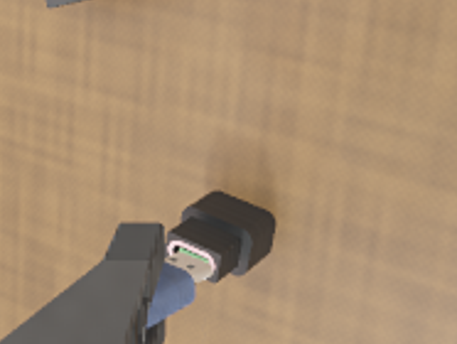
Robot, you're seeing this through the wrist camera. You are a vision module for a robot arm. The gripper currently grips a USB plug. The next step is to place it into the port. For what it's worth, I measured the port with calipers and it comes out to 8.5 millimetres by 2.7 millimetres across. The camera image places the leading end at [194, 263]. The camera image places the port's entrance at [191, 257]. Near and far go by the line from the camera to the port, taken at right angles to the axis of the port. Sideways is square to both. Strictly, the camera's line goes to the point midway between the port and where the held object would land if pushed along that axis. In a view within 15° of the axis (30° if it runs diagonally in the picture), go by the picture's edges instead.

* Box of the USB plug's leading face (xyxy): [176, 251, 213, 275]
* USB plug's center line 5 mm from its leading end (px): [175, 273]
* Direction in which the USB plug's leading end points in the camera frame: [0.59, -0.15, 0.80]
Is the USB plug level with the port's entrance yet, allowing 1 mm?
No
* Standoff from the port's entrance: 12.5 mm
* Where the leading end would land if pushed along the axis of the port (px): [232, 235]
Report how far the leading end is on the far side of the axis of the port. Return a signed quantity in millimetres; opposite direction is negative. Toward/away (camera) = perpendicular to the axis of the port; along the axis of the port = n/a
-10.8
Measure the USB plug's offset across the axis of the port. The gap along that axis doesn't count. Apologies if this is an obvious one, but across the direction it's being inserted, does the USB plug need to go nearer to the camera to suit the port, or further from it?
further
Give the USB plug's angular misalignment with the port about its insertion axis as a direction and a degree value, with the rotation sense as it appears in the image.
anticlockwise 8 deg
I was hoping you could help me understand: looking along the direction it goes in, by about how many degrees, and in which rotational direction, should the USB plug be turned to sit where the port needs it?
8° clockwise
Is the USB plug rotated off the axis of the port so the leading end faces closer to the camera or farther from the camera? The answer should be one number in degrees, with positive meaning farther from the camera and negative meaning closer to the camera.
-5
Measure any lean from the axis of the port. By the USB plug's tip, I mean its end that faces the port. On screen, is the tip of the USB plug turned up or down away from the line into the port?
down
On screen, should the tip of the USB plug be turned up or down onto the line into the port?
up
